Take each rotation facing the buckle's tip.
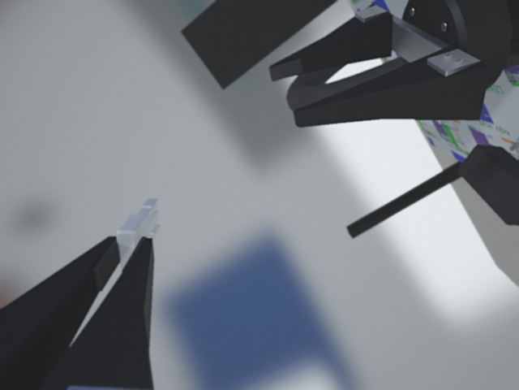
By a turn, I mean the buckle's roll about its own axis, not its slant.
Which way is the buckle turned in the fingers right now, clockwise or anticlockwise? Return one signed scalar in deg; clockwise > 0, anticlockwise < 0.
0
